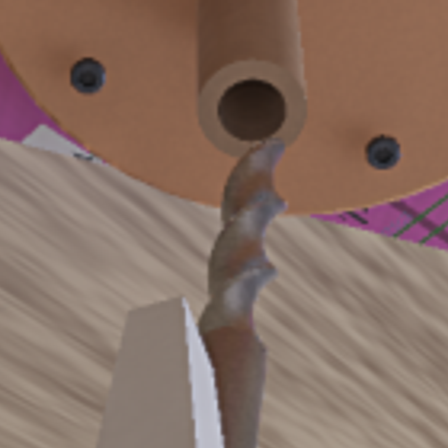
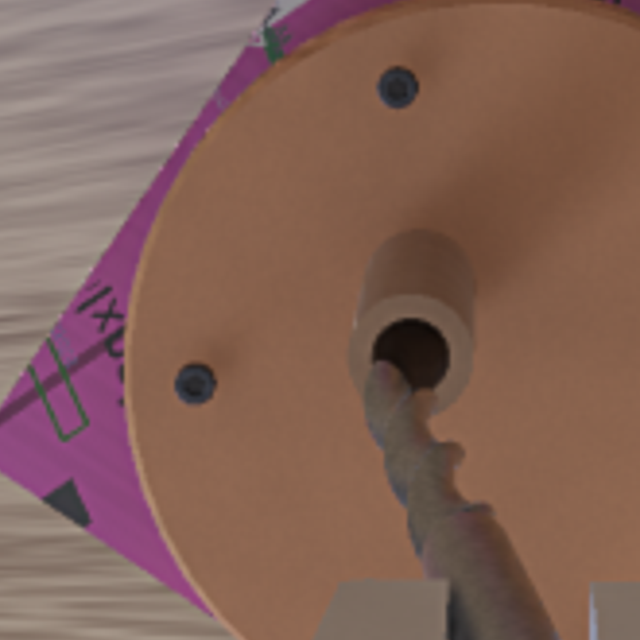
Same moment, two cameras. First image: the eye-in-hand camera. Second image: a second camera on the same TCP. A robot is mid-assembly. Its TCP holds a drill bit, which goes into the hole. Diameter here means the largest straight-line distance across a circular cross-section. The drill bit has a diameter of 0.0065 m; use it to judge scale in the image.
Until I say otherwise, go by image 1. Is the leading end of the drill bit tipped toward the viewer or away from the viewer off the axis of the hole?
away
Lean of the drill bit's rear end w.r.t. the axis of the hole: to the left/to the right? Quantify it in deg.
left, 5 deg
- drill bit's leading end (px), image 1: [261, 161]
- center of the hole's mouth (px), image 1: [252, 110]
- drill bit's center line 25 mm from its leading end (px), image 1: [245, 258]
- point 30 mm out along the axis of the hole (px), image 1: [259, 255]
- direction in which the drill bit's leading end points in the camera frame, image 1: [0.09, -0.49, 0.87]
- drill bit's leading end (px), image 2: [394, 392]
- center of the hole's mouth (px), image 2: [410, 357]
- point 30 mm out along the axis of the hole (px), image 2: [397, 461]
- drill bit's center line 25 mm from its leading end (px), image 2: [429, 471]
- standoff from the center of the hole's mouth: 9.6 mm
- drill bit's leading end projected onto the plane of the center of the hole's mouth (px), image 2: [398, 361]
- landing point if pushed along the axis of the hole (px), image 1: [259, 118]
